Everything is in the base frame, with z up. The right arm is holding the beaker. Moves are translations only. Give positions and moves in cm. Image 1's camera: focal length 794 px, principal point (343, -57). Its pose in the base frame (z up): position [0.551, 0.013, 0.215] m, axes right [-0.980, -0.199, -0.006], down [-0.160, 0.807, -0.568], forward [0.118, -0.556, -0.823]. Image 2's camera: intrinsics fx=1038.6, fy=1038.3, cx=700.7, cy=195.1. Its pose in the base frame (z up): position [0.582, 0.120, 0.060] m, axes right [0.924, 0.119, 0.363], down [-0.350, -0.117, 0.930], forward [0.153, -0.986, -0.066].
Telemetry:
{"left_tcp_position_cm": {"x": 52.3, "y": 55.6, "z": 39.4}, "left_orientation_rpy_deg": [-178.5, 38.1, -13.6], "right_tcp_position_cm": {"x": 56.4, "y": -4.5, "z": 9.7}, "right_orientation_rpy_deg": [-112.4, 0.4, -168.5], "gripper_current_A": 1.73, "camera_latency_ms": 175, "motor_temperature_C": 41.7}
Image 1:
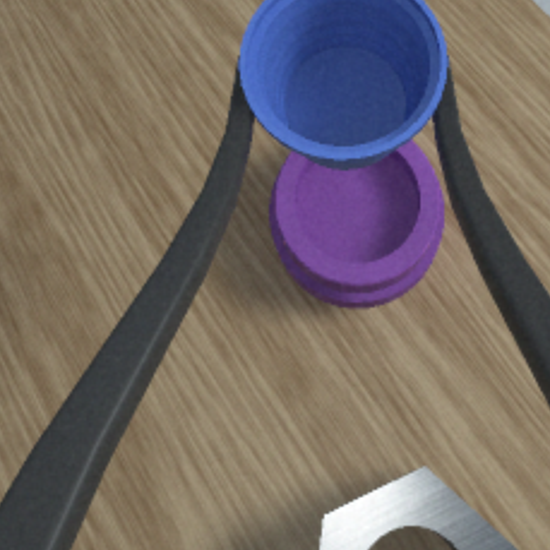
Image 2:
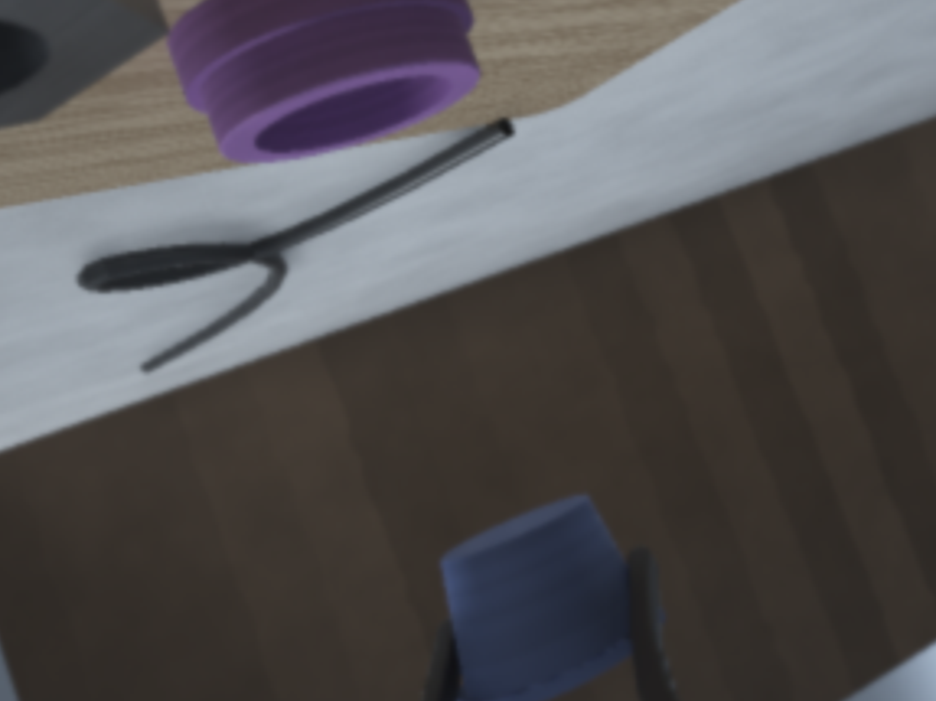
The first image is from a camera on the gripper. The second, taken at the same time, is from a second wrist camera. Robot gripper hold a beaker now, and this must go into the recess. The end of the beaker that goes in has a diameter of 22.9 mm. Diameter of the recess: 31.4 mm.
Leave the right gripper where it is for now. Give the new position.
{"x": 56.4, "y": -4.5, "z": 9.7}
